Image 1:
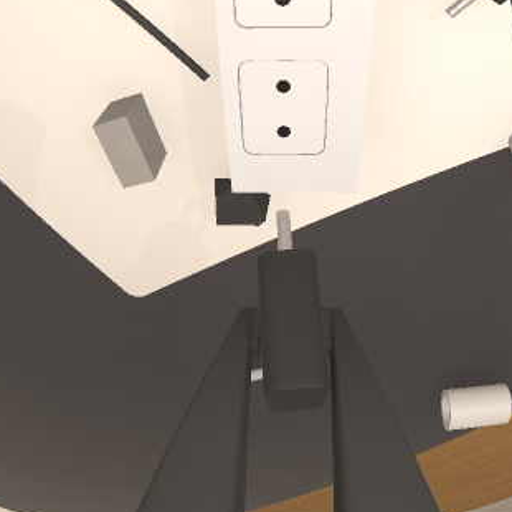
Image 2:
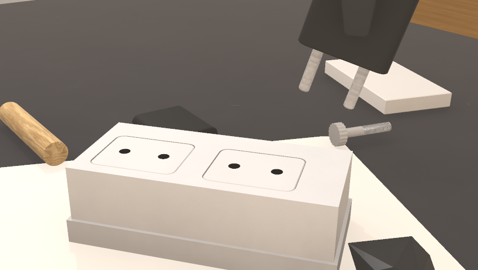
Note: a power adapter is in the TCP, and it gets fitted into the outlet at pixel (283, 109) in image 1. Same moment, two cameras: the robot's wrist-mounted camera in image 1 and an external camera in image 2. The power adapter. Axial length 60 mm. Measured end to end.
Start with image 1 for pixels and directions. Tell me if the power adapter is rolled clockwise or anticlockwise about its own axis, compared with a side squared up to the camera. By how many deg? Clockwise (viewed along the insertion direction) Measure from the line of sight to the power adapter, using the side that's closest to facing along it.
Clockwise, 2°
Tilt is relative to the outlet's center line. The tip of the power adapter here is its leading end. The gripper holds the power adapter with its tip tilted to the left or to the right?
The tip is tilted to the left.
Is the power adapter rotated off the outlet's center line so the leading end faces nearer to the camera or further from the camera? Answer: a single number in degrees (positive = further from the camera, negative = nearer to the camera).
-16
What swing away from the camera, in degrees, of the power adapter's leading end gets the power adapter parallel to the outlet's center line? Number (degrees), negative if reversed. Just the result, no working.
16
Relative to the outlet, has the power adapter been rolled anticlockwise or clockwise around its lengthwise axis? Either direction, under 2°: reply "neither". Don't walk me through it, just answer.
neither
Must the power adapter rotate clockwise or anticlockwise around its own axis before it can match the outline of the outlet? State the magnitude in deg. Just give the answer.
0°
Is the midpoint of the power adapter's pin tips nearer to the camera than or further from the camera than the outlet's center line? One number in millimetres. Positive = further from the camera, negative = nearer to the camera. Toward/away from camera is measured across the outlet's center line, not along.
27.9
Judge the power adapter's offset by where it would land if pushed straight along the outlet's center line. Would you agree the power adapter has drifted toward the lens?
No
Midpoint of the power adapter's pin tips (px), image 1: (283, 227)
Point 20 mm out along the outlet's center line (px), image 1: (281, 135)
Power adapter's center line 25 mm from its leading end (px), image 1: (288, 293)
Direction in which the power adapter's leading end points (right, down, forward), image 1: [-0.08, -0.91, 0.40]
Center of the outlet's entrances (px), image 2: (255, 168)
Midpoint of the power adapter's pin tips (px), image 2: (325, 98)
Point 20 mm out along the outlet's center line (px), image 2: (256, 126)
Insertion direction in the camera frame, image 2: [-0.01, 0.91, 0.41]
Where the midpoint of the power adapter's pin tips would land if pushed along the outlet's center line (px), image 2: (319, 177)
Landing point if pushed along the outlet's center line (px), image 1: (285, 171)
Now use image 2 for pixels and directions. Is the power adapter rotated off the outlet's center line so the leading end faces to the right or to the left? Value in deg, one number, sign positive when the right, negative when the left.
-17
